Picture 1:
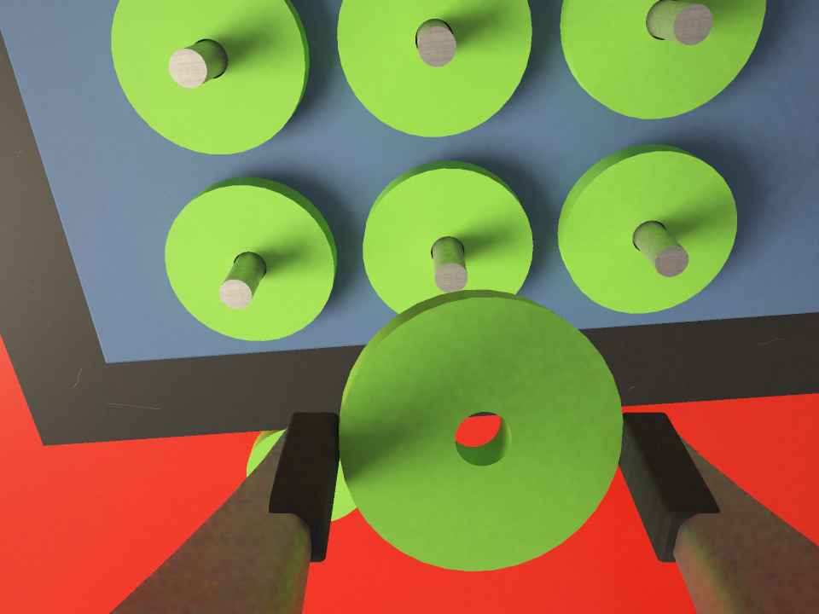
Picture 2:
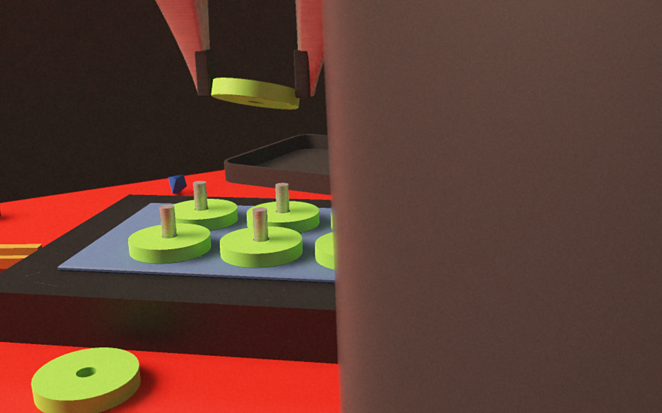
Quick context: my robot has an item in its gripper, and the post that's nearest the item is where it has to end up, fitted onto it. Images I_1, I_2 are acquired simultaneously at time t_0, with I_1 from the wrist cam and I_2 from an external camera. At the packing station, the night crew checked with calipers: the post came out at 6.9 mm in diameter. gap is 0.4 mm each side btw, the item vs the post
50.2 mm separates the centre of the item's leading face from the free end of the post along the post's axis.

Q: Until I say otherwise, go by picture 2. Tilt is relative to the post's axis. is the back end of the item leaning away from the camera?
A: yes

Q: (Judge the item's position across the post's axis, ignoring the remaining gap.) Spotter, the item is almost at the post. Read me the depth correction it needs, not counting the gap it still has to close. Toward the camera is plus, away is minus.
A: -0.8 mm

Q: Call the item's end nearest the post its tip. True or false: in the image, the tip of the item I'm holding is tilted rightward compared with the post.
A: False

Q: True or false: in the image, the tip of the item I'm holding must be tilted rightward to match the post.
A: True

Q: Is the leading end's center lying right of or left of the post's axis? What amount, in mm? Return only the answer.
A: 0.4 mm right

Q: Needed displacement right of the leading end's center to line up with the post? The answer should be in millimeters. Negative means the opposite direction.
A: -0.4
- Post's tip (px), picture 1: (451, 278)
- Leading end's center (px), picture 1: (474, 421)
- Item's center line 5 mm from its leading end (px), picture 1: (480, 433)
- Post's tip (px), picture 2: (259, 209)
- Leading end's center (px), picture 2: (255, 102)
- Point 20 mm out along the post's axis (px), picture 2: (257, 167)
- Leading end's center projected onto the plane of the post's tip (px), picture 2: (260, 209)
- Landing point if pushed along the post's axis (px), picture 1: (454, 281)

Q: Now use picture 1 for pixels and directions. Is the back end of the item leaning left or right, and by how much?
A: Right, 7°

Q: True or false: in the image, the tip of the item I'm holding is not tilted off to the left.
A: False
